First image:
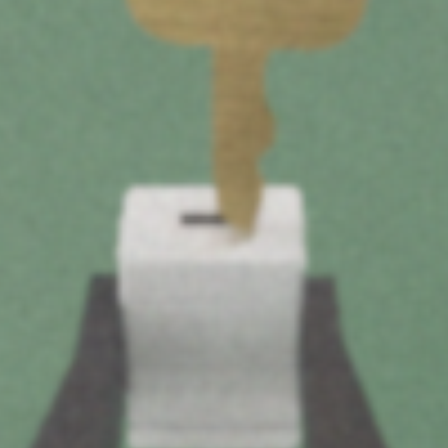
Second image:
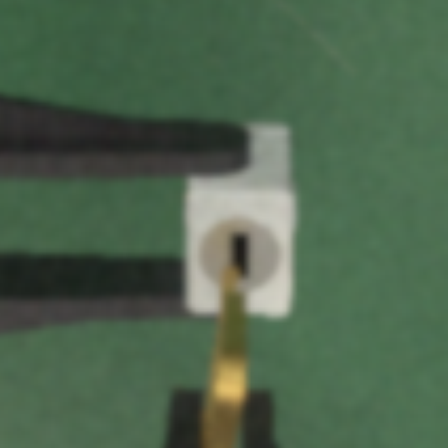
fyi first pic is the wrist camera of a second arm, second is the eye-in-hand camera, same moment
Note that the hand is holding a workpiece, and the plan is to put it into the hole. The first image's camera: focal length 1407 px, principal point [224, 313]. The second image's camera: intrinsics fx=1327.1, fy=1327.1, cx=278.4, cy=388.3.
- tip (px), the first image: [245, 226]
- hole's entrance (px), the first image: [212, 220]
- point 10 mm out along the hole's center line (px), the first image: [211, 143]
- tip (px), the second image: [228, 277]
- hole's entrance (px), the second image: [239, 255]
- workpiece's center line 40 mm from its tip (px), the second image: [222, 420]
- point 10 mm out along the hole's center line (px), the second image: [238, 286]
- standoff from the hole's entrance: 0.2 mm
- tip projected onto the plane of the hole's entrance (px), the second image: [228, 277]
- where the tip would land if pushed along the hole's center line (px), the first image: [245, 227]
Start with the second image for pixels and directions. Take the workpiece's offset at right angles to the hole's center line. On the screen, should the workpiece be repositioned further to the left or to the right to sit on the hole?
It should be repositioned further to the right.
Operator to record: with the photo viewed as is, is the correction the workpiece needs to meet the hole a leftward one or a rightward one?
Rightward
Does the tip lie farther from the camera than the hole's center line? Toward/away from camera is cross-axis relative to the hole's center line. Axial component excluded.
yes
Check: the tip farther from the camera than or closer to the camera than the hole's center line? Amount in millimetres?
farther, 3.9 mm
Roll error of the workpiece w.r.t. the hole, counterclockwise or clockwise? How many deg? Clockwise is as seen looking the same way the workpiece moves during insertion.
clockwise, 7 deg
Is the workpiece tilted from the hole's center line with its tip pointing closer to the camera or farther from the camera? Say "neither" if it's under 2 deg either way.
neither
